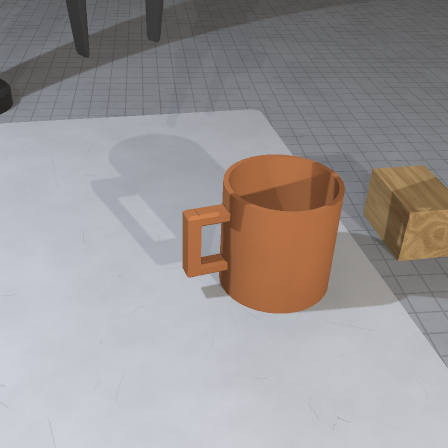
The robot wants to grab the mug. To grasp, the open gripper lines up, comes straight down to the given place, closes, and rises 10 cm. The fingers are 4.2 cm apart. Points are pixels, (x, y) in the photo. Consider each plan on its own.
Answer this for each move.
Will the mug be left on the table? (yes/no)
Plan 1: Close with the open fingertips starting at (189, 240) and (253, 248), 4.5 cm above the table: yes
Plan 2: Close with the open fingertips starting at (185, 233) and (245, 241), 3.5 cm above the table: no
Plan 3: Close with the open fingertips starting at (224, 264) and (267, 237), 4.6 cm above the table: no
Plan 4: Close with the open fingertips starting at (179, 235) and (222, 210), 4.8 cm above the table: yes
